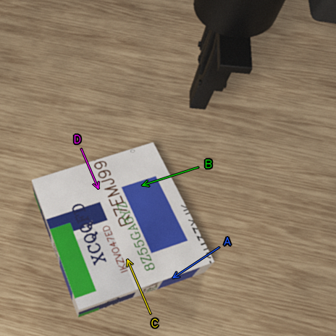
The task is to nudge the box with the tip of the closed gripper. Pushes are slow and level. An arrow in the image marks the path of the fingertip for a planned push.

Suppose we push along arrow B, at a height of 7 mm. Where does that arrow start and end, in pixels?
From (198, 167) to (142, 185)

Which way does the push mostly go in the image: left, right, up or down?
left

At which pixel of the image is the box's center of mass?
(117, 225)

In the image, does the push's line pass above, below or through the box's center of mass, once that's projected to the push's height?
Above it

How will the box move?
It slides, and turns counterclockwise by about 10° (seen from above).
